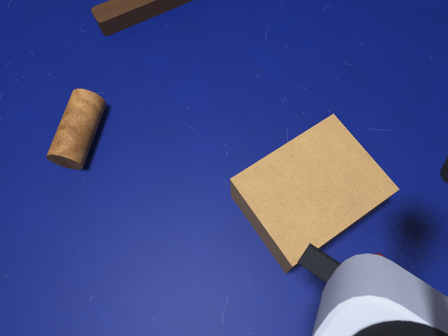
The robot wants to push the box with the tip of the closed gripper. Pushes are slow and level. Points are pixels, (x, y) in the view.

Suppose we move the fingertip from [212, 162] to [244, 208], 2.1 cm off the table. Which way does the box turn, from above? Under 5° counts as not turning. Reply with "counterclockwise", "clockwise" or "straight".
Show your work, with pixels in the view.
In the view, it goes mostly down.
The center of mass is at [309, 193].
The push's line passes left of the center of mass.
Pushing down, left of the center of mass, turns it counterclockwise.
Answer: counterclockwise
